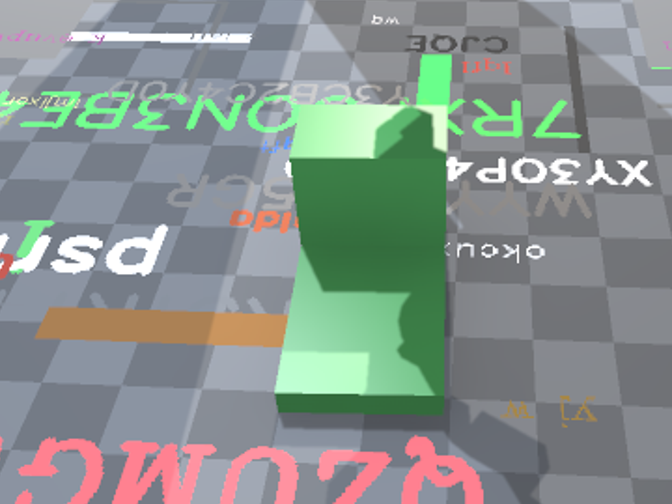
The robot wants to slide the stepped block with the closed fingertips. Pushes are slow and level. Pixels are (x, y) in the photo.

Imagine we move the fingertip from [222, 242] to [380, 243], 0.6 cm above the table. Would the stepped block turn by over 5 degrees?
Yes.
